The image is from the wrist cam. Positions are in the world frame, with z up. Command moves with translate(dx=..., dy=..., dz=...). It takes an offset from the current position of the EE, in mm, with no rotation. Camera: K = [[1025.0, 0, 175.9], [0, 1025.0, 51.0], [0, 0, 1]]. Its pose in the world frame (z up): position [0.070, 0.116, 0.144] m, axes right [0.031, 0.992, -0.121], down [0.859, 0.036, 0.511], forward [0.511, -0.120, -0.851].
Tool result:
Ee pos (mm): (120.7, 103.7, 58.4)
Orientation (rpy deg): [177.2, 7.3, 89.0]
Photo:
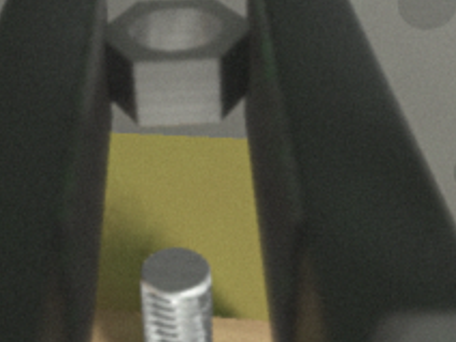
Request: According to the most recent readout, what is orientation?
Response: [177.2, 7.3, 89.0]

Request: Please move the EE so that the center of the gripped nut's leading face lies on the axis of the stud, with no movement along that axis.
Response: translate(dx=0.0, dy=-1.3, dz=-1.1)

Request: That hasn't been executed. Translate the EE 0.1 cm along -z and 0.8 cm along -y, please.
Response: translate(dx=0.0, dy=-8.0, dz=-1.0)
